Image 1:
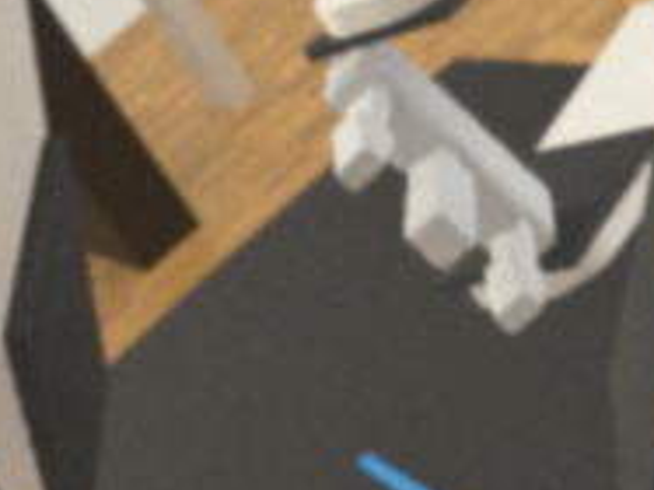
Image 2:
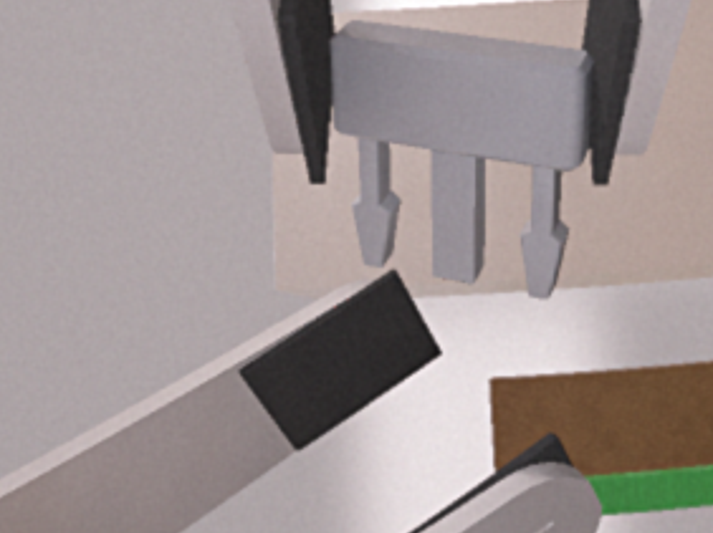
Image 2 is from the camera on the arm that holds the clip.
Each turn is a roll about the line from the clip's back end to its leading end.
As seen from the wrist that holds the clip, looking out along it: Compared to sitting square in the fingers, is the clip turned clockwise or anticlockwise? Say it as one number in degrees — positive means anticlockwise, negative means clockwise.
-18
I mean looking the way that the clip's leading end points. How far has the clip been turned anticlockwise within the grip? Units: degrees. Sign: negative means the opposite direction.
-18
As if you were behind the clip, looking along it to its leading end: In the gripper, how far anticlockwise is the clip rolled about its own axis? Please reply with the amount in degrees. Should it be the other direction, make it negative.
-18
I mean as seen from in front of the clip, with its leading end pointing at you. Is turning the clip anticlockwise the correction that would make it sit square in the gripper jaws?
No
